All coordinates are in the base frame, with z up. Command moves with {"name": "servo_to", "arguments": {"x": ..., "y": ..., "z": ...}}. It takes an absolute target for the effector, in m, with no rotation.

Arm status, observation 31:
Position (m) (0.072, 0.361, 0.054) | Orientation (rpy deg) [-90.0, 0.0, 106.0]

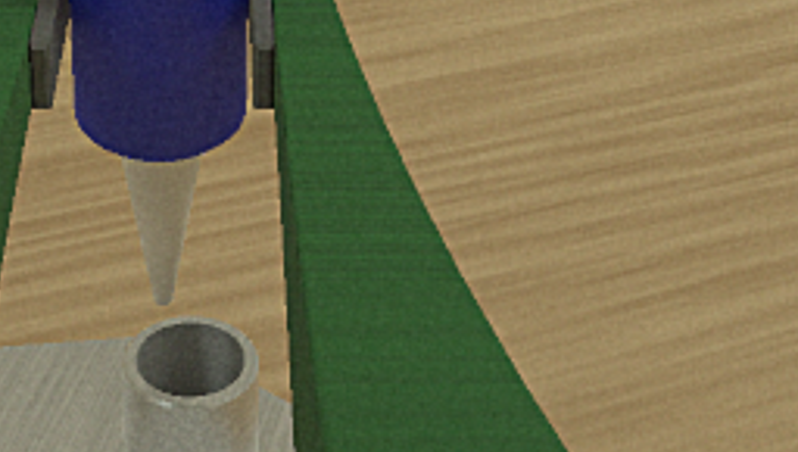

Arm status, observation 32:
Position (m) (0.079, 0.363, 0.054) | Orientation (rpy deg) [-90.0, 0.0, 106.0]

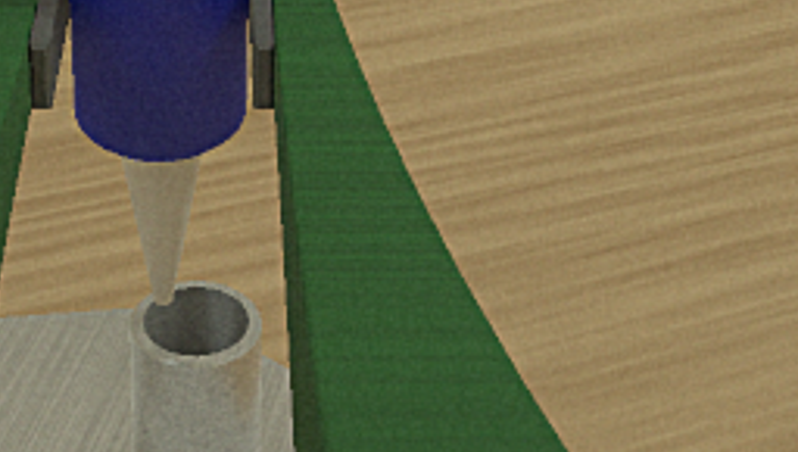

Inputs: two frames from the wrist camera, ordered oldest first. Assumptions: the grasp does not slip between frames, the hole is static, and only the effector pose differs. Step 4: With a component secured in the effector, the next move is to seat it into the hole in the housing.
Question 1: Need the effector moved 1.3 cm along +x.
{"name": "servo_to", "arguments": {"x": 0.092, "y": 0.363, "z": 0.054}}
